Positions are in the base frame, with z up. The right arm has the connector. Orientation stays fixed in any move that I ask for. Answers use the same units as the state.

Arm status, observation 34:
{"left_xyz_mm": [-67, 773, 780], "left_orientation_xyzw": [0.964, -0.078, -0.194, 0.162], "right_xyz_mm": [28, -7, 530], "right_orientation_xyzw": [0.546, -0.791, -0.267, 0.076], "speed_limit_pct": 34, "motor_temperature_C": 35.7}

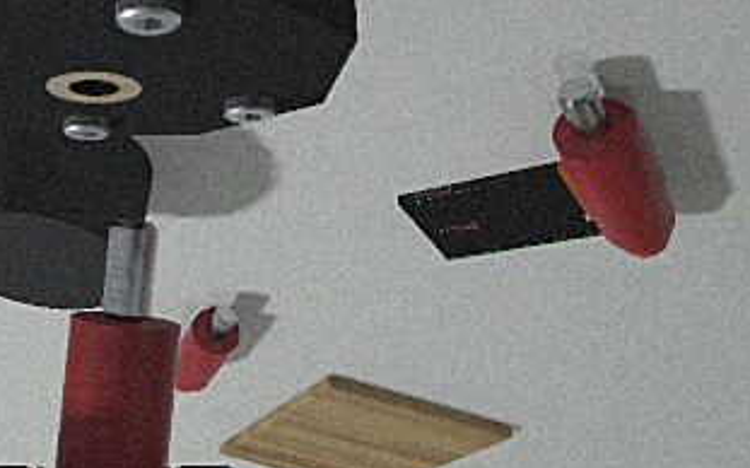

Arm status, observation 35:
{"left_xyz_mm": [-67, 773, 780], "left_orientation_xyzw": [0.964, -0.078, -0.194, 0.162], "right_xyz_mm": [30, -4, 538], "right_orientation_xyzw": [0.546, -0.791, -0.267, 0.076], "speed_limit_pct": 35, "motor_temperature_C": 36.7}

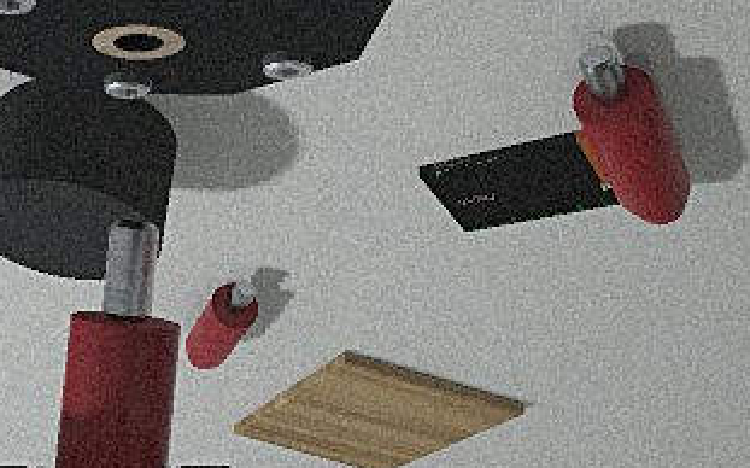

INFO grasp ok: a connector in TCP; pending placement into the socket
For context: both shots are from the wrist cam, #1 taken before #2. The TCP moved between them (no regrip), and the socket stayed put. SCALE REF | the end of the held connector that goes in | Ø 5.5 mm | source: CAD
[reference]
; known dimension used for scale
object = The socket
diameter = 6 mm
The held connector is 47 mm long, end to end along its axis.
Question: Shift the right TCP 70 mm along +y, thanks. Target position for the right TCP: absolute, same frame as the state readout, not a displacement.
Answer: [30, 66, 538]
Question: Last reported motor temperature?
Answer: 36.7 C
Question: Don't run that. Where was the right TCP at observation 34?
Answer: [28, -7, 530]
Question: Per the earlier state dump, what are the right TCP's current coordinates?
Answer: [30, -4, 538]
